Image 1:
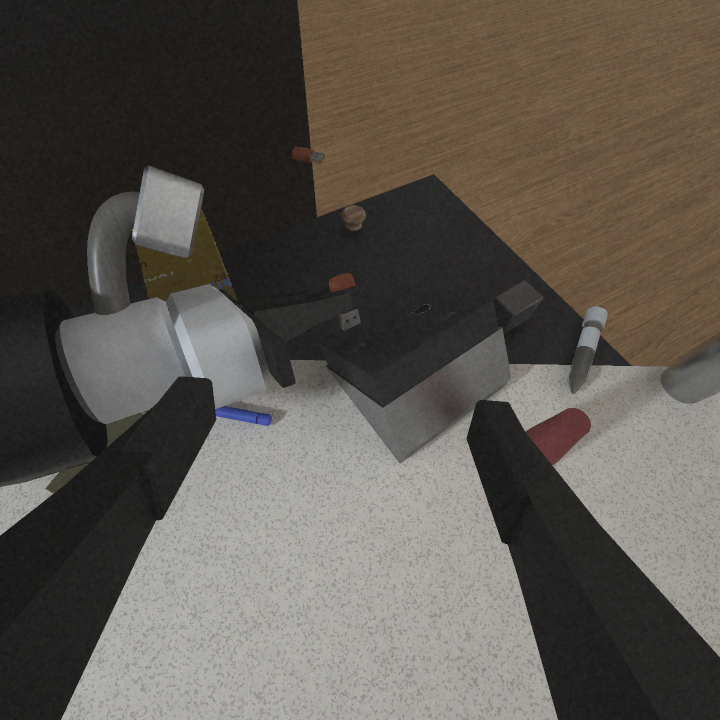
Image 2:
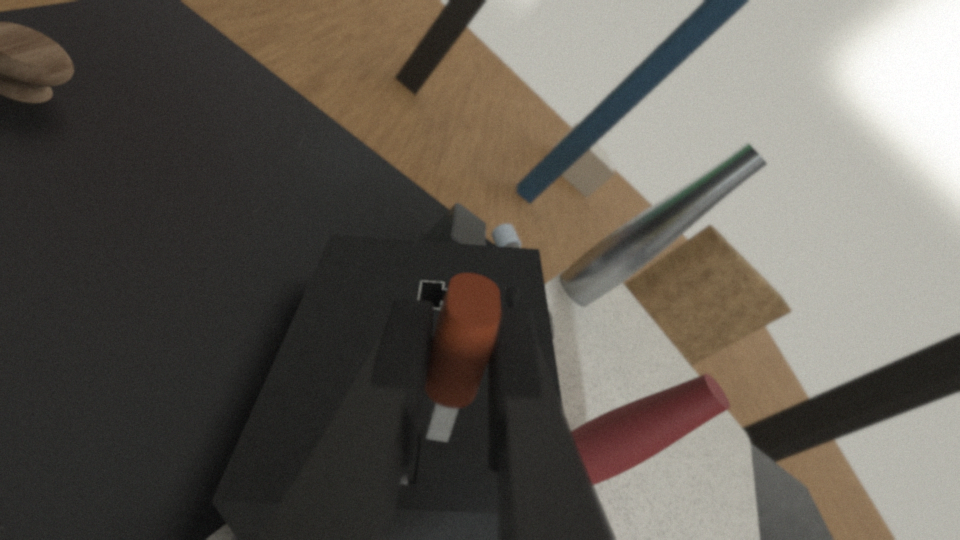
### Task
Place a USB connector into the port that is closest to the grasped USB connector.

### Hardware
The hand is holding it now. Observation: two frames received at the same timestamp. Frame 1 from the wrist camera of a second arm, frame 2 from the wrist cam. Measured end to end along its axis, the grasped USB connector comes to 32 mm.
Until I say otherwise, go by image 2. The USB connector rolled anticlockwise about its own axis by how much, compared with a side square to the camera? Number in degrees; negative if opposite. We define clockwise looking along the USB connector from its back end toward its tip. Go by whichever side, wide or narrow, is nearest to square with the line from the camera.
9
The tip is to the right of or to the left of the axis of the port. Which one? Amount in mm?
7 mm right
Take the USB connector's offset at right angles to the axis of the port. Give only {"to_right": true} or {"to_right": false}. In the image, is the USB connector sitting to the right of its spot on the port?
{"to_right": true}
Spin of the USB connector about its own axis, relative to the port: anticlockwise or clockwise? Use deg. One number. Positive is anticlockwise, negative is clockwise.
-1
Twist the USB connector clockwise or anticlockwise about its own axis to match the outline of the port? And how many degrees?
1° anticlockwise
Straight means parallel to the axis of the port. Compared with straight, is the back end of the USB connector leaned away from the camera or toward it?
Away from the camera
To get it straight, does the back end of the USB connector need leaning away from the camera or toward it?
Toward the camera
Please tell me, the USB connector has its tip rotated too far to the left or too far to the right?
Too far to the left.
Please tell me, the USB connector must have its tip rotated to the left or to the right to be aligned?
To the right.
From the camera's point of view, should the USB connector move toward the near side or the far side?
Toward the far side.
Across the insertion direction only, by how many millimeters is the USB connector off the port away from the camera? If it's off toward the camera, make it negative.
-1 mm
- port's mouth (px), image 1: [356, 348]
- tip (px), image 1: [351, 325]
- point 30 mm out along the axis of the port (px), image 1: [340, 307]
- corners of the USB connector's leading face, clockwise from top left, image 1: [340, 328], [357, 320], [361, 323], [344, 331]
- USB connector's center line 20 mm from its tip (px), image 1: [344, 296]
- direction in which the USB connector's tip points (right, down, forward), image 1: [0.18, 0.80, 0.57]
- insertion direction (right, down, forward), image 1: [0.32, 0.82, 0.48]
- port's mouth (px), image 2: [408, 457]
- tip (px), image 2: [439, 415]
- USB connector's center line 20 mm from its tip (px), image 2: [459, 347]
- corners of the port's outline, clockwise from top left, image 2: [402, 433], [421, 434], [416, 484], [394, 483]
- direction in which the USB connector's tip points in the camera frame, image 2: [-0.23, 0.79, 0.56]
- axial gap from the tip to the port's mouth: 19 mm
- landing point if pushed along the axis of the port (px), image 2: [437, 460]
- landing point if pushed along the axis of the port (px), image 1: [361, 351]
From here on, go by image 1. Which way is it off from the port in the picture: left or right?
Right
